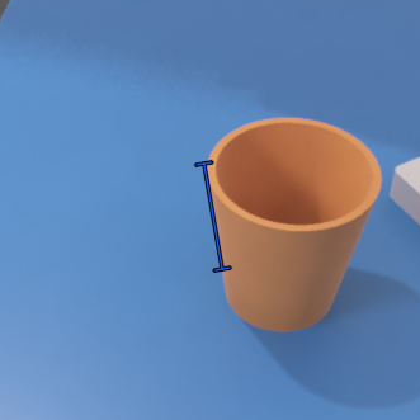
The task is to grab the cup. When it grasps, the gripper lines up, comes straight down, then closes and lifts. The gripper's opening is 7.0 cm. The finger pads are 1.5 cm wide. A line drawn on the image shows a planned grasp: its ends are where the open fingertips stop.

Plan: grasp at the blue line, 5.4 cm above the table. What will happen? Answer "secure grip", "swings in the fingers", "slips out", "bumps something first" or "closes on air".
slips out
